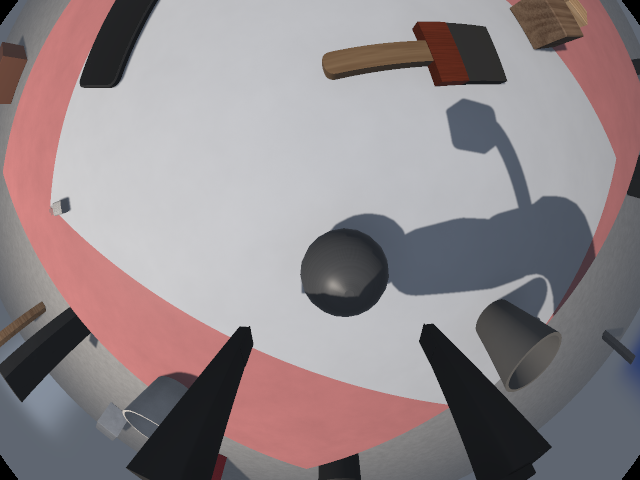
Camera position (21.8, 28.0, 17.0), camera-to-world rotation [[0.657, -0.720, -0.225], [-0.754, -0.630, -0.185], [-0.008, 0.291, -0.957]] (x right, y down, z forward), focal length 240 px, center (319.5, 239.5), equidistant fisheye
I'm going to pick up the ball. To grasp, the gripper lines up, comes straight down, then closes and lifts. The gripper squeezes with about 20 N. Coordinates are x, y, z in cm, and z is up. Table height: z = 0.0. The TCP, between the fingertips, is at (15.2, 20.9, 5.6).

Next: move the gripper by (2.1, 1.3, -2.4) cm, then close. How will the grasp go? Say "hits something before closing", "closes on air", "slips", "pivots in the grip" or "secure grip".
secure grip

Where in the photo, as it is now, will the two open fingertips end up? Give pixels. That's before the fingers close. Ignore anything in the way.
(261, 284) and (420, 282)

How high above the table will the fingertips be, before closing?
3.3 cm

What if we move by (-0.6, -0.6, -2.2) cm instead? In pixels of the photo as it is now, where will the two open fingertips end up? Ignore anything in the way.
(261, 325) and (409, 323)

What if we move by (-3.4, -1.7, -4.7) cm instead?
(260, 333) and (384, 333)

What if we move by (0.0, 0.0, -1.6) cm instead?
(257, 320) and (413, 318)

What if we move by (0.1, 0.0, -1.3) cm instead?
(257, 321) and (416, 319)

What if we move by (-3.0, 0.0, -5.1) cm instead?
(248, 317) and (373, 318)

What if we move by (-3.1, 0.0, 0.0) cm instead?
(229, 358) and (385, 361)
